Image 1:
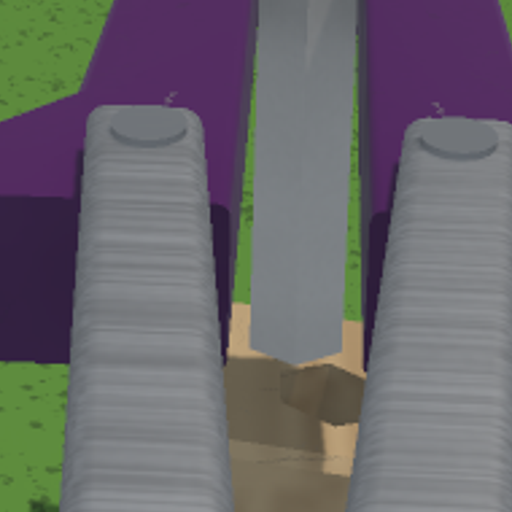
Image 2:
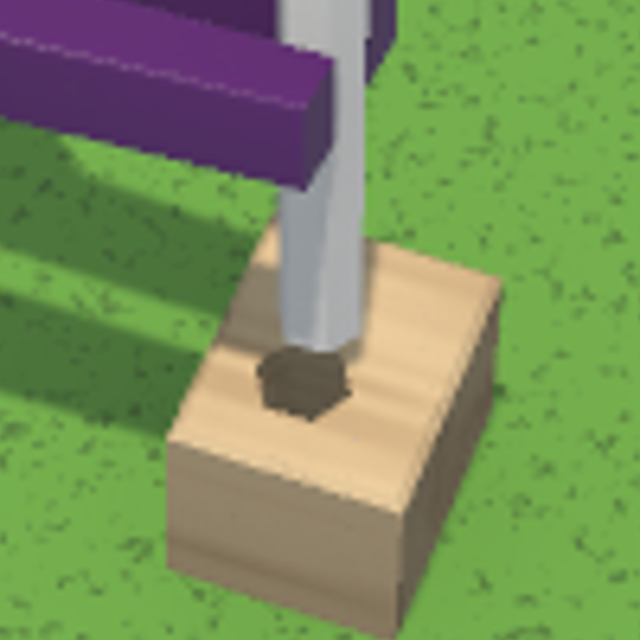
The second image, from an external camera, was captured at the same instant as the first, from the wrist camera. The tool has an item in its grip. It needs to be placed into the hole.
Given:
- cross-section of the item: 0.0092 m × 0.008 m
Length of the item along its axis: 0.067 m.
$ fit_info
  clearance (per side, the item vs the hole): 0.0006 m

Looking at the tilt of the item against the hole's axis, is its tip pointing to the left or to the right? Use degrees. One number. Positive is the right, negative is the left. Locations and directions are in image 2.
1
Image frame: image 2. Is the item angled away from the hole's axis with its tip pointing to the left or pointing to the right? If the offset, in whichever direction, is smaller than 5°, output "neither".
neither
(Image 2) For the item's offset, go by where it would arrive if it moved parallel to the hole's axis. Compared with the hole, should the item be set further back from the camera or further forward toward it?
Further forward
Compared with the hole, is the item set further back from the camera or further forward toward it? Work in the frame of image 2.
Further back
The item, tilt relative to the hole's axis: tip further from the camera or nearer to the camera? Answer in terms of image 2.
nearer
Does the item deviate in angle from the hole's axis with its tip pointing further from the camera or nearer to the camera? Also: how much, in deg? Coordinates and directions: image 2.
nearer, 9°
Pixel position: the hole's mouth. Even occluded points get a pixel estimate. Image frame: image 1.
[332, 394]
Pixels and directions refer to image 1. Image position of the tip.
[295, 335]
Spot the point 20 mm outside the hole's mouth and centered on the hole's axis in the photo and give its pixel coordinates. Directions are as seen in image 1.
[374, 188]
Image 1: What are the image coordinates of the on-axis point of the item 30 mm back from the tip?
[307, 21]
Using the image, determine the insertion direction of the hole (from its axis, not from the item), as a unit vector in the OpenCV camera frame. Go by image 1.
[-0.17, 0.95, 0.27]
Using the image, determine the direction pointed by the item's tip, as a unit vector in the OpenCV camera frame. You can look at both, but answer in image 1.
[-0.02, 0.94, 0.34]
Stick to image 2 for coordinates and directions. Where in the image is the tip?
[319, 323]
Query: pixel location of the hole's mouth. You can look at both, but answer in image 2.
[303, 380]
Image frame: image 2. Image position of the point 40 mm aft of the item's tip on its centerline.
[322, 30]
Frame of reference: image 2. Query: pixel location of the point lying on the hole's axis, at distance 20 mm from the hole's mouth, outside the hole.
[307, 264]
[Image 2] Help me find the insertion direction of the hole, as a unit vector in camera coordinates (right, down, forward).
[0.01, 0.66, 0.75]
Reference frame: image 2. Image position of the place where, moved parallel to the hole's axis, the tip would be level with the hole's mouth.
[318, 351]
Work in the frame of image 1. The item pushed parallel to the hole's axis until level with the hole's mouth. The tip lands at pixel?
[285, 385]
